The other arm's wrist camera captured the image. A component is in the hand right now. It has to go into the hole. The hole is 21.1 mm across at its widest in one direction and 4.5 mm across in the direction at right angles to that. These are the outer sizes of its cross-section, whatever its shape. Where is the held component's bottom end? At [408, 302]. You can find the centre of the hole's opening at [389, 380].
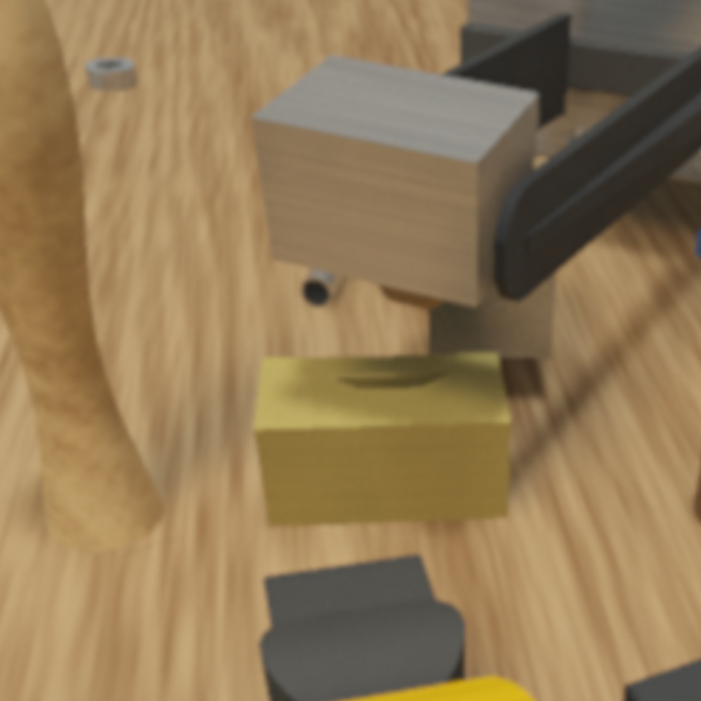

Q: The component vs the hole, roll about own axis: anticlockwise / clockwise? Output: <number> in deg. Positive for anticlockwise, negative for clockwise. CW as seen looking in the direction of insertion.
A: -26

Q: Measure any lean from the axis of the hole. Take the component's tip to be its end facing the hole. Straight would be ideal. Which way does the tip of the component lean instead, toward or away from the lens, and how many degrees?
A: Away from the lens, 5°
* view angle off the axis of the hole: 60 deg
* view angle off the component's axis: 59 deg
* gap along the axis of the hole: 16.3 mm
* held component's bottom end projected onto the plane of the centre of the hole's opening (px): [411, 385]
